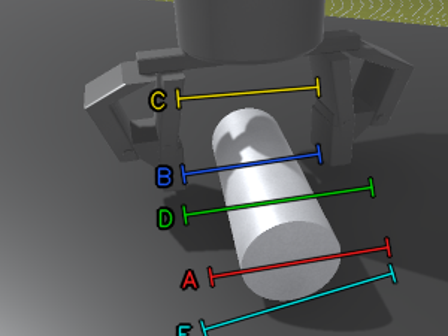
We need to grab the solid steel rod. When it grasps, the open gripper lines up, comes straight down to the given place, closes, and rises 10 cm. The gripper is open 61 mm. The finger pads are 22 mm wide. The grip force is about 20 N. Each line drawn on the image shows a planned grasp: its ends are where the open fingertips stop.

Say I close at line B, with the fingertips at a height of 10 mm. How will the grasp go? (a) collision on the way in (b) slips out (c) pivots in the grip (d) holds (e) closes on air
d
